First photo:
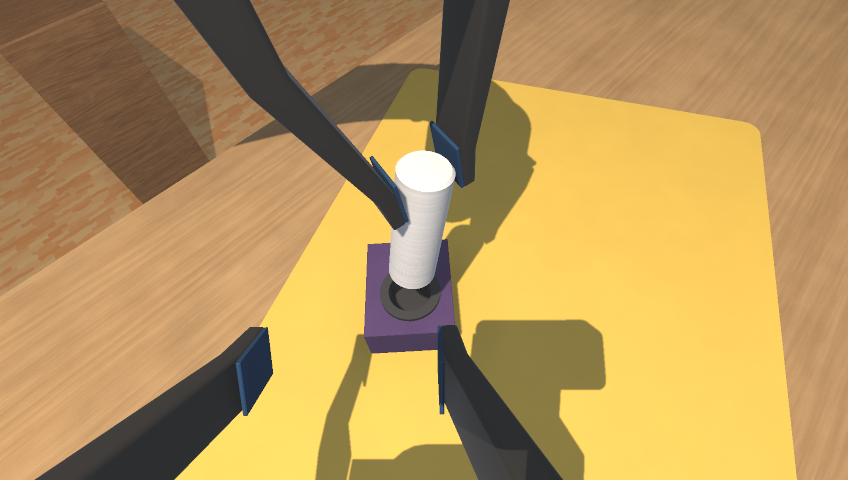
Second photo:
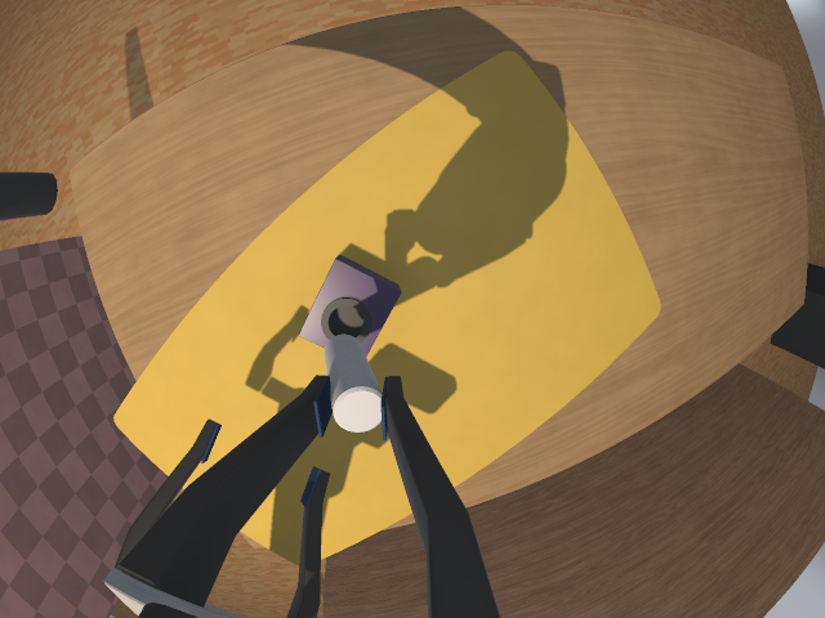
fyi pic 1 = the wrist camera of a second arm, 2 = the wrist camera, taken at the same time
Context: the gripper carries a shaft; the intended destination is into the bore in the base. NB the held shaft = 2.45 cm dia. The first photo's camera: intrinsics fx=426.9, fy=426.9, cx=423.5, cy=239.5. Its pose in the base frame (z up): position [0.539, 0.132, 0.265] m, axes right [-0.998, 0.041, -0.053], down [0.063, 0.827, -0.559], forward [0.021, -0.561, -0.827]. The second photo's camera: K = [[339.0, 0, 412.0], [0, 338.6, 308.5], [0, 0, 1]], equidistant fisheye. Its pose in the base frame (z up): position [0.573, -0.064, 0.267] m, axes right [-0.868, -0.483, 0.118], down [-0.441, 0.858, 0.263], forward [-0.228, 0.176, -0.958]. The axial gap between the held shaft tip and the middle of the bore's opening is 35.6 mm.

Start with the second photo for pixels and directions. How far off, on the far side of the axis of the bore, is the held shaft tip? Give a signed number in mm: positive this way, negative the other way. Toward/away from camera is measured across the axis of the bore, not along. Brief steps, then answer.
The second photo: leading end at [343, 351], bore at [346, 323]
The first photo: leading end at [411, 271], bore at [410, 291]
Let g be the gap along the axis, d the offset away from the second photo's camera, and s the offset to the right in the second photo
s ≈ 1.9 mm
In the second photo it looks 18.1 mm out along the axis: 0.31 g + 0.95 d - 0.01 s = 18.1
In the first photo it looks 10.2 mm out along the axis: 0.46 g - 0.88 d + 0.1 s = 10.2
Solving: g = 35.9 mm, d = 7.4 mm
Answer: 7.4
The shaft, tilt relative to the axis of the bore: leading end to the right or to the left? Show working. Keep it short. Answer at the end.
Leading end at [343, 351]
50 mm back along its center line: [353, 388]
If it were straight, that would be at [335, 389]
The difference has a component of 17.2 px to the right
At about 1.99 px/mm, that's 17.2 / 1.99 = 8.6 mm
Its tail end leans asin(8.6 / 50) = 10° that way, so its leading end points to the left
Answer: Left
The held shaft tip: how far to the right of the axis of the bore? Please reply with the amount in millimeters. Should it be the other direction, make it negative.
1.9
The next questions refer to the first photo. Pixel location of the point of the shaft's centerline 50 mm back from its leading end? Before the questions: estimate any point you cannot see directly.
[420, 206]
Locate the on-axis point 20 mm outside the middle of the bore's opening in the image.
[407, 274]
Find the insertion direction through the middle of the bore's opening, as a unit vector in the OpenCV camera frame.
[0.05, 0.56, 0.83]
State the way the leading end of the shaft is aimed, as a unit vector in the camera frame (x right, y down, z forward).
[-0.10, 0.63, 0.77]
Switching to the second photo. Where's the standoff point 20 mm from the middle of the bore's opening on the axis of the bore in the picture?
[344, 332]
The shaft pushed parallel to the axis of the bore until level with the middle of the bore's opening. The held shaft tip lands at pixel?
[346, 333]
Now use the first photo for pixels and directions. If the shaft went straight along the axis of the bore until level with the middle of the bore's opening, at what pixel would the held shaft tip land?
[416, 300]
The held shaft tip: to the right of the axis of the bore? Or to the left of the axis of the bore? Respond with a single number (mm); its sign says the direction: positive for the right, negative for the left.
2.8
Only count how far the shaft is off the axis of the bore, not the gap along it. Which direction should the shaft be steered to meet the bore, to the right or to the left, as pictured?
It should be steered to the left.
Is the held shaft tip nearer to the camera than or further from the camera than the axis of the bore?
Nearer
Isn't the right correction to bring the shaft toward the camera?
No
